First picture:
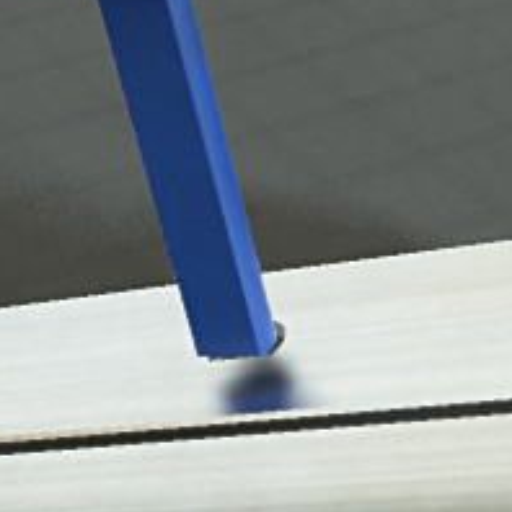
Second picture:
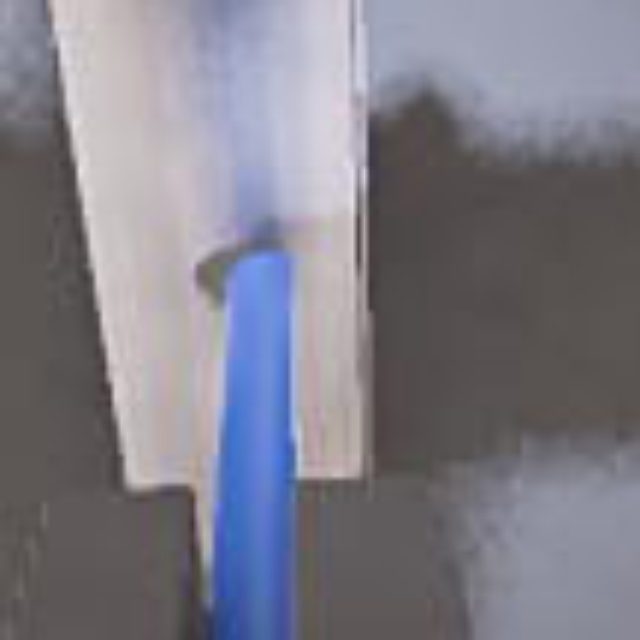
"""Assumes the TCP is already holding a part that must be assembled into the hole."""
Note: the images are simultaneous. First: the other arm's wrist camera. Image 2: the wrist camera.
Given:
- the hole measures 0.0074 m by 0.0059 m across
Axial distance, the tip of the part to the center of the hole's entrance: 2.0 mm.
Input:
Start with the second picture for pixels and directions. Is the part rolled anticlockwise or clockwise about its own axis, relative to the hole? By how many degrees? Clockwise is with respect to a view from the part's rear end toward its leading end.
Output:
0 deg
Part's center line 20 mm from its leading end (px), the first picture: (182, 140)
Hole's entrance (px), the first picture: (246, 343)
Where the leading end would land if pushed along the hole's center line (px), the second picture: (269, 272)
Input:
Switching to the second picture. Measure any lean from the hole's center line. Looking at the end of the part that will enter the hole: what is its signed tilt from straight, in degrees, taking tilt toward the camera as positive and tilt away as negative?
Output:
-7°
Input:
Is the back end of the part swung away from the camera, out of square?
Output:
No
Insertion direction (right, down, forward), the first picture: [0.35, 0.88, 0.31]
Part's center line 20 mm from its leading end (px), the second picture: (268, 434)
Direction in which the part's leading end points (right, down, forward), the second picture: [-0.03, -0.52, 0.85]
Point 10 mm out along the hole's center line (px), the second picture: (236, 360)
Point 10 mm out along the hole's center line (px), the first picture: (208, 249)
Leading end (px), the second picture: (270, 287)
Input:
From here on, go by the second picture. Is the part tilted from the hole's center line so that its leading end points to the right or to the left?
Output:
Right
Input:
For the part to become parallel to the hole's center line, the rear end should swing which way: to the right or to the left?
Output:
Right
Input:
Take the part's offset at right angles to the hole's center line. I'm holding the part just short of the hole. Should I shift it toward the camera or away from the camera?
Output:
I should shift it away from the camera.
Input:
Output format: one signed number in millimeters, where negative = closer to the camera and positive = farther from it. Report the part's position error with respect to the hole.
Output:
-1
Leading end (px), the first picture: (236, 344)
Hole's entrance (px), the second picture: (235, 282)
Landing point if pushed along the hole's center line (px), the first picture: (244, 363)
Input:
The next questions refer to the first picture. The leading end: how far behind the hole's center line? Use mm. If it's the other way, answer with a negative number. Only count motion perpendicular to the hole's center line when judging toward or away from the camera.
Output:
-3
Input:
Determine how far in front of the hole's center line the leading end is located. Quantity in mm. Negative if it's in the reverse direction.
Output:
3
